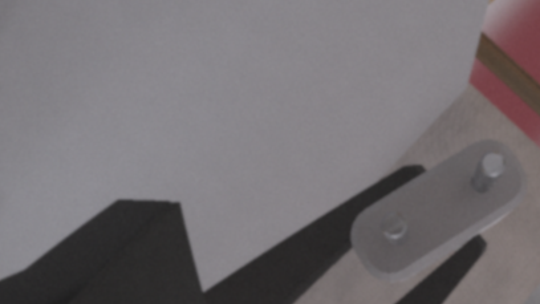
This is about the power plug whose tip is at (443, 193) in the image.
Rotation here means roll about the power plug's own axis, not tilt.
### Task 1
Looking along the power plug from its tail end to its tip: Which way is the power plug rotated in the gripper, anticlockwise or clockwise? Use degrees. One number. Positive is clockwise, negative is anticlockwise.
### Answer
-8
